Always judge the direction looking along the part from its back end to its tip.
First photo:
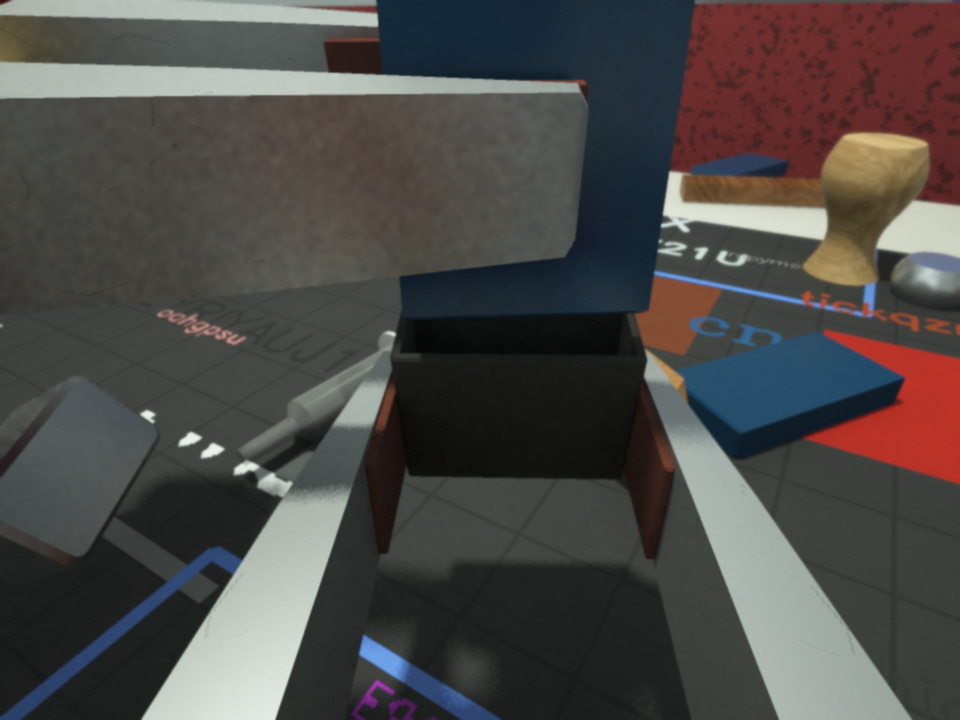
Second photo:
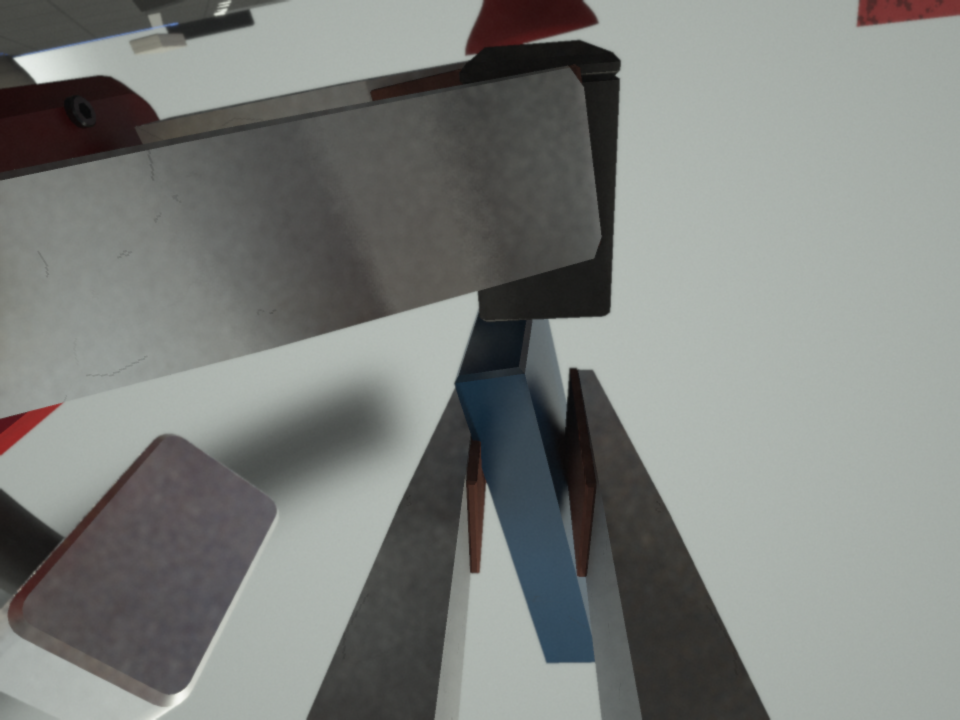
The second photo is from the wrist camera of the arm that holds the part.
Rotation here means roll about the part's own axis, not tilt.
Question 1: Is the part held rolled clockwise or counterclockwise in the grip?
Counterclockwise
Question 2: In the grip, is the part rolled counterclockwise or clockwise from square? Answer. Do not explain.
Counterclockwise
